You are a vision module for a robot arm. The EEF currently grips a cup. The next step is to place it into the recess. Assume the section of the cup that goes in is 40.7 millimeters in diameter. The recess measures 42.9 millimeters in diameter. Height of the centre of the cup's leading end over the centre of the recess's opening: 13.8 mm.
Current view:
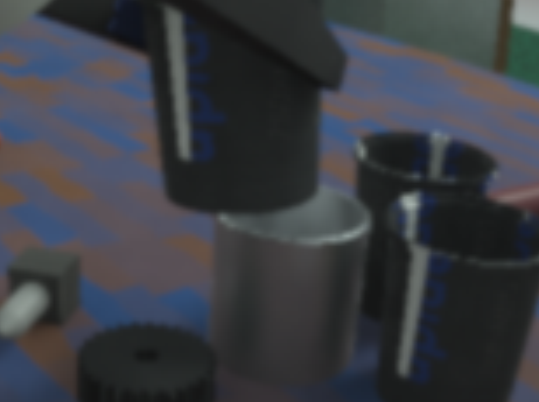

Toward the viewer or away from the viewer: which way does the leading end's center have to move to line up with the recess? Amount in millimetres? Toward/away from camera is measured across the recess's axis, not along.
Hard to tell from this view: probably between 14.0 mm away and 26.0 mm away. A closer look or another angle would help.
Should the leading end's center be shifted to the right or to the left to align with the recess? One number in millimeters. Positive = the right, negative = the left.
14.5
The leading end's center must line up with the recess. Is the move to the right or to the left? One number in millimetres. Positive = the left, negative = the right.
-14.5
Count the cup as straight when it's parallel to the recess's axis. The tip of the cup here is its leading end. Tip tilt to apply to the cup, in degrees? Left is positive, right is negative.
+5°
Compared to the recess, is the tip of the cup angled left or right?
Right.
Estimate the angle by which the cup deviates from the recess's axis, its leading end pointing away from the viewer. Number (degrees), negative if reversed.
-2
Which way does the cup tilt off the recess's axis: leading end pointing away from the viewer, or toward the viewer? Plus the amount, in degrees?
Toward, 2 deg
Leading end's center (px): (241, 188)
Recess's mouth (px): (292, 208)
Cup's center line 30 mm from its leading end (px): (236, 77)
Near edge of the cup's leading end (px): (237, 215)
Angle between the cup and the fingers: 63 deg
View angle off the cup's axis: 71 deg
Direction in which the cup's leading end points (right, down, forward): [0.08, 0.91, 0.41]
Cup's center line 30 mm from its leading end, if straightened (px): (246, 78)
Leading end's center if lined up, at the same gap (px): (295, 164)
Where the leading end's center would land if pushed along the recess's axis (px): (238, 236)
